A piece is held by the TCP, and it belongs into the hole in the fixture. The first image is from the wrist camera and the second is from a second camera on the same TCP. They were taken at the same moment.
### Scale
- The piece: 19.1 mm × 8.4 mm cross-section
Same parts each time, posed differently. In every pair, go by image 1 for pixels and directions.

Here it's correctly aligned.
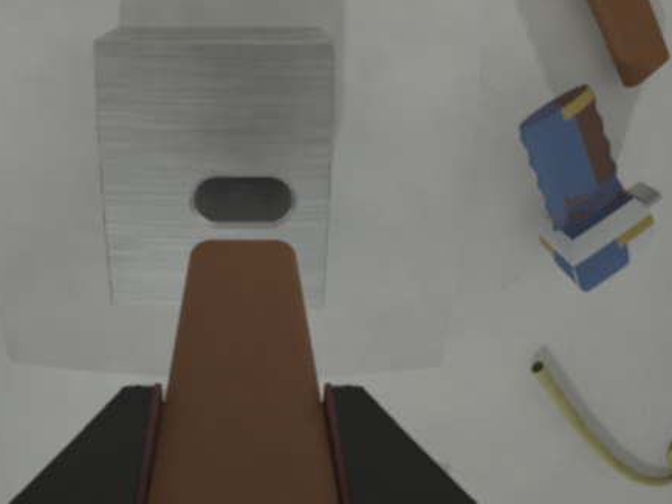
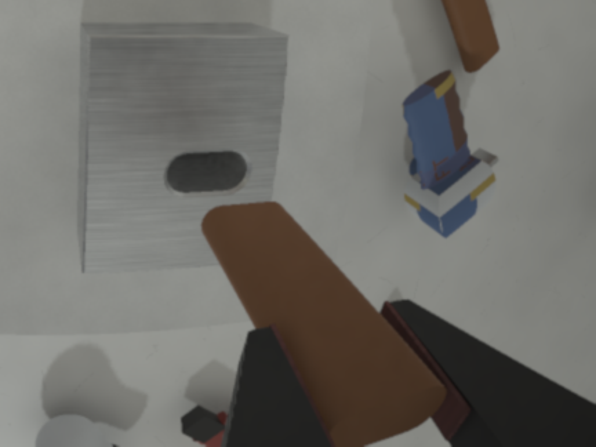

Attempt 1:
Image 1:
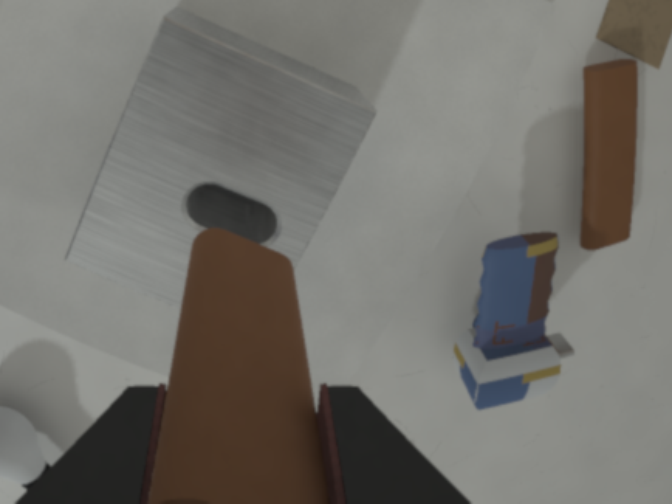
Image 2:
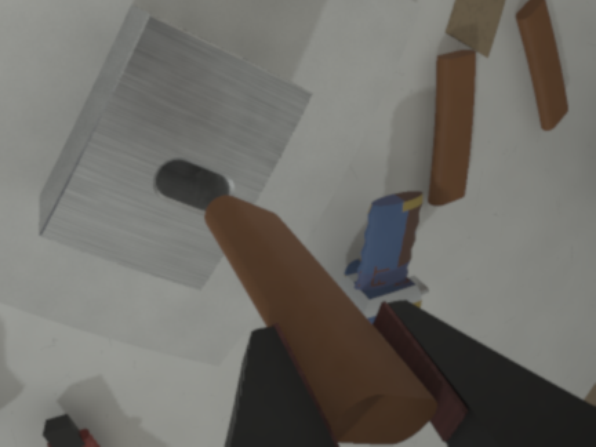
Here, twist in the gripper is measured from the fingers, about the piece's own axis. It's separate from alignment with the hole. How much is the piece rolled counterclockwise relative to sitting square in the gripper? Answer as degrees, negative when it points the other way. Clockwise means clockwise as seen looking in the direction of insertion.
-25.4
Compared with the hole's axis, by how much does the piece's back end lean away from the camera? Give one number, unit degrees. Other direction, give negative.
0.0

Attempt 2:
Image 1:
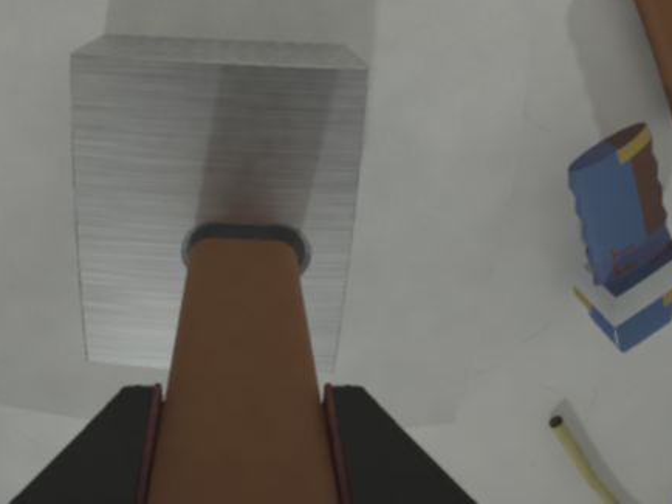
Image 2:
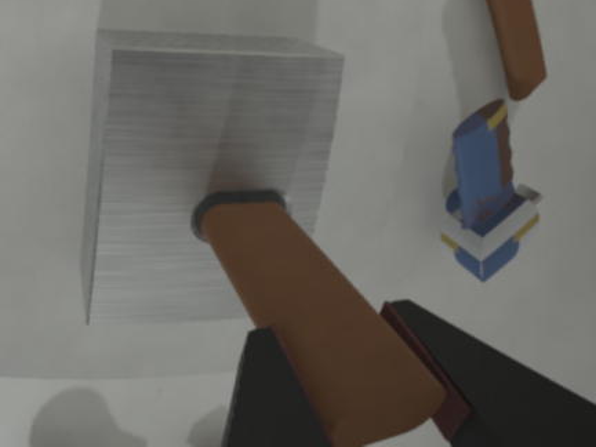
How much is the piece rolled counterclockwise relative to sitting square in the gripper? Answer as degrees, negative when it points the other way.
-2.4
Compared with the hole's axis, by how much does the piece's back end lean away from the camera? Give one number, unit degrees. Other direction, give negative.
0.0

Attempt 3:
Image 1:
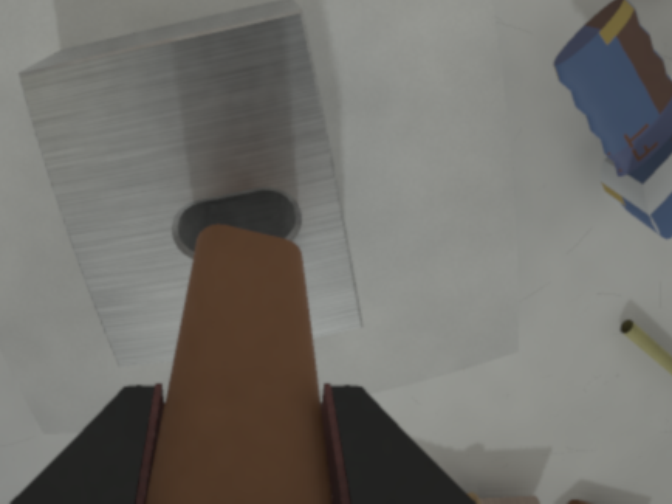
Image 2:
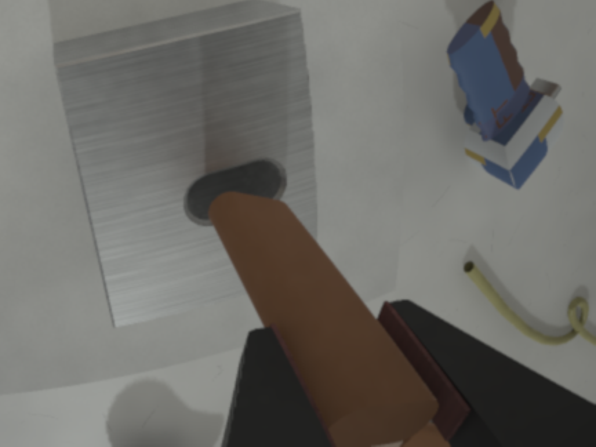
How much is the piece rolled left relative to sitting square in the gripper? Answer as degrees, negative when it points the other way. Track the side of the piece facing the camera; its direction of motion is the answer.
-14.5
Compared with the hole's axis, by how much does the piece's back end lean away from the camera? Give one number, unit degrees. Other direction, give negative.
1.9

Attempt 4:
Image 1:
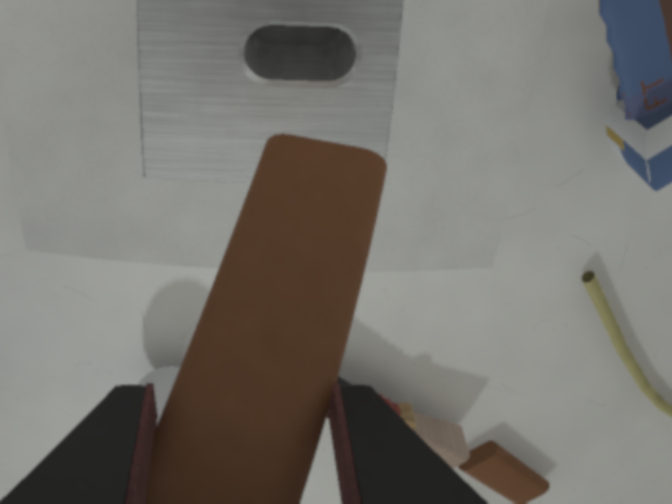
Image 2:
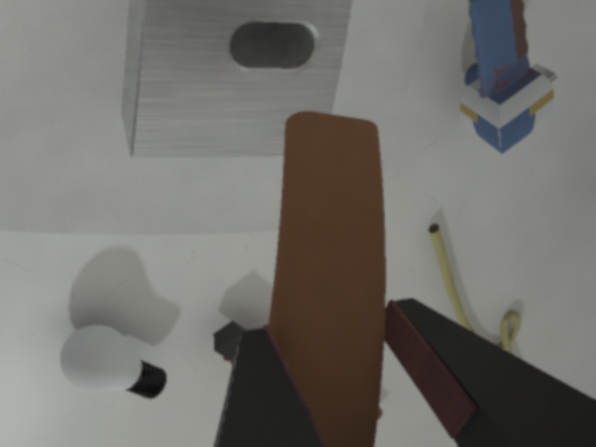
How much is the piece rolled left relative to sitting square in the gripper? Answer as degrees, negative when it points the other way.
5.5
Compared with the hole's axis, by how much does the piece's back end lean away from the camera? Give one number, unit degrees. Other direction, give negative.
25.0
